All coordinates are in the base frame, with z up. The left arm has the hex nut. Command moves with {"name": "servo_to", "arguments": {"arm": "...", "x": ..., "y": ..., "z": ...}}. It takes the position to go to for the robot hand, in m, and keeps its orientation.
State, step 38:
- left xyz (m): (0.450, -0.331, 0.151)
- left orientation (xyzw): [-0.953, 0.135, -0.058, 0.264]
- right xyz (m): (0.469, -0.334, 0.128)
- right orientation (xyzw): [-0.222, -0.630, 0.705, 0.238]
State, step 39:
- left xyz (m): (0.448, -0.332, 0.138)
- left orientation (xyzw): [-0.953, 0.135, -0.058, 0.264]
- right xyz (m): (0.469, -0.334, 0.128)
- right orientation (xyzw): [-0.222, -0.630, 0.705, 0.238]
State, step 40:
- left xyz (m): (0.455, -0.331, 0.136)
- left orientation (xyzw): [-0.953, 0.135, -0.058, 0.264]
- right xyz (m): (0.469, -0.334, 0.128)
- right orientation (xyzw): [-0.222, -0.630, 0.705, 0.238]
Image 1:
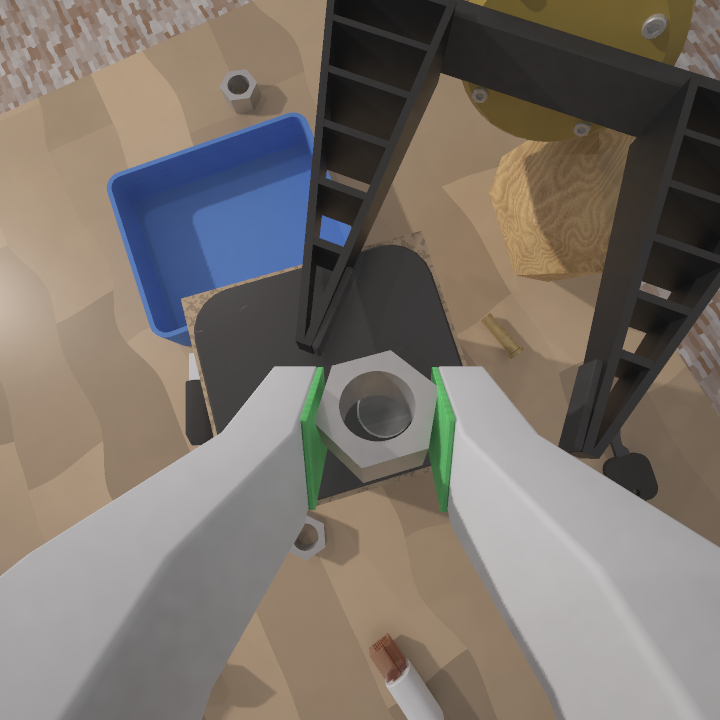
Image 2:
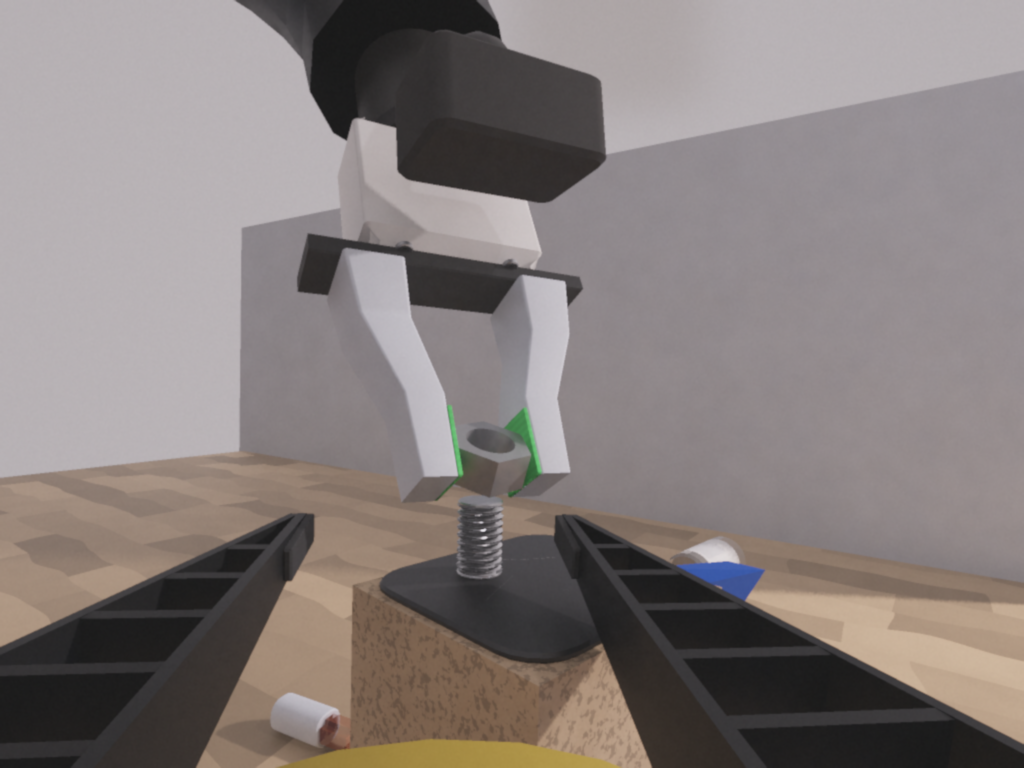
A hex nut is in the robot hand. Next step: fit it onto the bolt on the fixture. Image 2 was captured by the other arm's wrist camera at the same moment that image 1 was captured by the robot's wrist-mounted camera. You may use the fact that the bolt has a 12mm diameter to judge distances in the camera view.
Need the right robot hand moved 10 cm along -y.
{"name": "servo_to", "arguments": {"arm": "right", "x": 0.469, "y": -0.434, "z": 0.128}}

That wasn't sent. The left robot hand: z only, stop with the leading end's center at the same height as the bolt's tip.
{"name": "servo_to", "arguments": {"arm": "left", "x": 0.455, "y": -0.331, "z": 0.130}}

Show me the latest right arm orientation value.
[-0.222, -0.630, 0.705, 0.238]
